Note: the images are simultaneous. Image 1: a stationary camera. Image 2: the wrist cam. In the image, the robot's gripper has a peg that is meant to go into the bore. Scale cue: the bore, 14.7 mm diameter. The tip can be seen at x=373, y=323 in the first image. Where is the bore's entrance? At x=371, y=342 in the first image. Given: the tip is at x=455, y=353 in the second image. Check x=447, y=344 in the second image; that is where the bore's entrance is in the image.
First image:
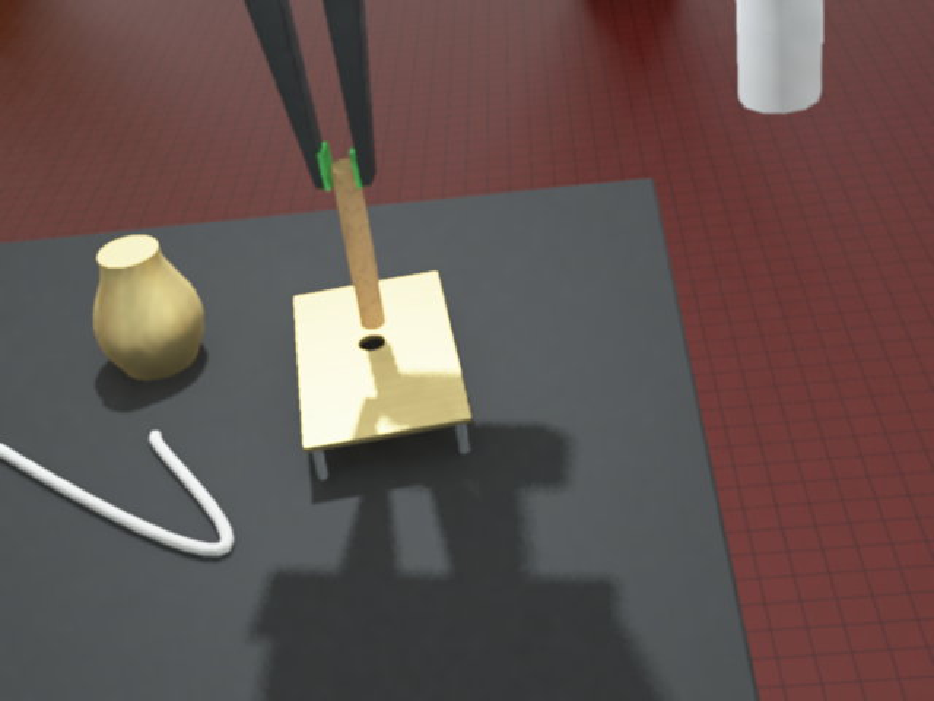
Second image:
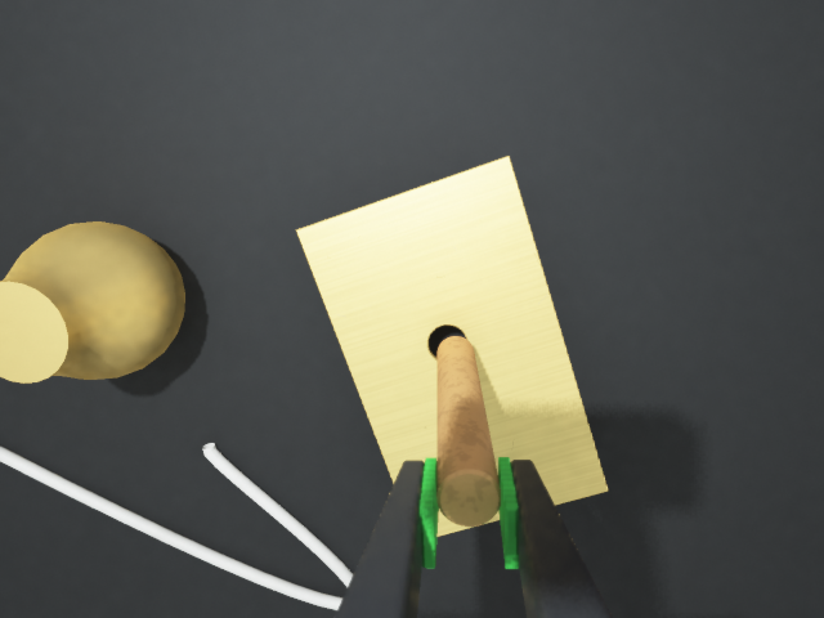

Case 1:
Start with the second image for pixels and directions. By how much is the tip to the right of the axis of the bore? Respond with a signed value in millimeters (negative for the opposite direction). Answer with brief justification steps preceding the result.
Tip at x=455, y=353, bore at x=447, y=344
Gap along the axis ≈ 11.5 mm
Pushed straight in, it lands at x=455, y=343
Its miss has a component of 7.6 px right
Scale that way ≈ 2.67 px/mm
Offset = 7.6 / 2.67 = 2.8 mm
Final answer: 2.8
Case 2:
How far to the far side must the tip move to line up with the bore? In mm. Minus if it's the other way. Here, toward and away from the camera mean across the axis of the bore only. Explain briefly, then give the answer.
The second image: tip at x=455, y=353, bore at x=447, y=344
The first image: tip at x=373, y=323, bore at x=371, y=342
Let g be the gap along the axis, d the offset away from the second image's camera, and s the offset to the right in the second image
s ≈ 2.9 mm
In the second image it looks 3.2 mm out along the axis: 0.3 g + 0.96 d - 0.02 s = 3.2
In the first image it looks 9.1 mm out along the axis: 0.83 g - 0.53 d - 0.17 s = 9.1
Solving: g = 11.4 mm, d = -0.2 mm
Final answer: 0.2
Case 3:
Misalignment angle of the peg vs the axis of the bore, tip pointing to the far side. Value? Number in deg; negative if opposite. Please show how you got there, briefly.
If it were straight, the peg would be seen about 18° from end-on
It's seen about 19° from end-on
Its back end leans 19 - 18 = 1° to the far side, so its tip points to the near side
Final answer: -1
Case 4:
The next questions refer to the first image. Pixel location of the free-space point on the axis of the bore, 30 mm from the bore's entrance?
x=362, y=293
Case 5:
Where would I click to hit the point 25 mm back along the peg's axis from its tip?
x=365, y=283
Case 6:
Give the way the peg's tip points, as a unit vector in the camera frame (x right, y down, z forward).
[0.11, 0.80, 0.59]
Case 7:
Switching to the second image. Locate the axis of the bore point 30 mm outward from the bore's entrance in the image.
x=447, y=371
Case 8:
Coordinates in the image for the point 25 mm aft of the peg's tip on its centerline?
x=458, y=378
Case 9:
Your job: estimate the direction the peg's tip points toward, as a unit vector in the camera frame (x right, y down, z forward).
[0.04, -0.25, 0.97]
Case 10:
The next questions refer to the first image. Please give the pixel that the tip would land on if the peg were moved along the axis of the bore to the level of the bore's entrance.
x=377, y=341
